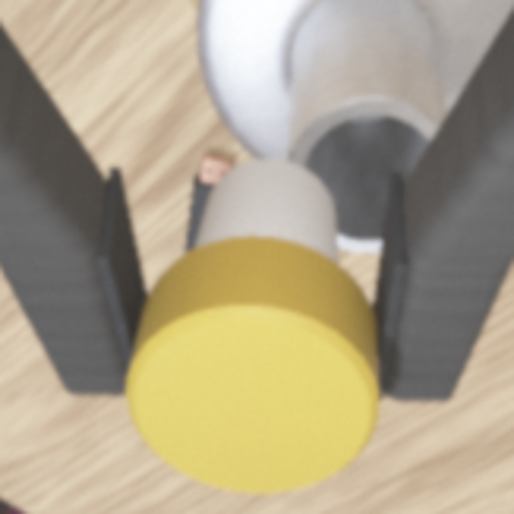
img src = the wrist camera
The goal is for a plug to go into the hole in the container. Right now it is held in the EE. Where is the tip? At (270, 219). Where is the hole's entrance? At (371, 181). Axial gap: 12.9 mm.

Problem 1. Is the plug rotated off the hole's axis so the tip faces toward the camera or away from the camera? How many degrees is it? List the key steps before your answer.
Tip at (270, 219)
30 mm back along its center line: (258, 350)
If it were straight, that would be at (261, 352)
The difference has a component of 1.9 px toward the camera
At about 6.15 px/mm, that's 1.9 / 6.15 = 0.3 mm
Its back end leans asin(0.3 / 30) = 1° that way, so its tip points away from the camera
Answer: away, 1°
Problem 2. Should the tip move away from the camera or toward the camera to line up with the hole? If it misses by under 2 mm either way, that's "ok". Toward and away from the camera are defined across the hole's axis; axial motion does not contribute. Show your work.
Tip at (270, 219), hole at (371, 181)
Gap along the axis ≈ 12.9 mm
Pushed straight in, it lands at (274, 173)
Its miss has a component of 8.8 px toward the camera
Scale that way ≈ 5.84 px/mm
Offset = 8.8 / 5.84 = 1.5 mm
Answer: ok
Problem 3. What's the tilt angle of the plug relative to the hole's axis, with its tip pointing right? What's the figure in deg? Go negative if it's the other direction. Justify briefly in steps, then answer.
Tip at (270, 219)
30 mm back along its center line: (258, 350)
If it were straight, that would be at (261, 352)
The difference has a component of 3.2 px left
At about 7.92 px/mm, that's 3.2 / 7.92 = 0.4 mm
Its back end leans asin(0.4 / 30) = 1° that way, so its tip points right
Answer: 1
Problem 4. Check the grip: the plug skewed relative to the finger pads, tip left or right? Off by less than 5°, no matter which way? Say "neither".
neither
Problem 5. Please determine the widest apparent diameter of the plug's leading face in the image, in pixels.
129 px
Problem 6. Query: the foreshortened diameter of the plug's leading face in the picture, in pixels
114 px
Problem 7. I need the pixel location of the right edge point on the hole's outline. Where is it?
(440, 181)
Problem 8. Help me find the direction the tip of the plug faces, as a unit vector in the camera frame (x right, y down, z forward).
[0.03, -0.75, 0.66]
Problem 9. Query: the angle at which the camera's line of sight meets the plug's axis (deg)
32°
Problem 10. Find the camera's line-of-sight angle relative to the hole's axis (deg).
30°
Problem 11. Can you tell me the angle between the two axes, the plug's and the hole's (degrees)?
1°
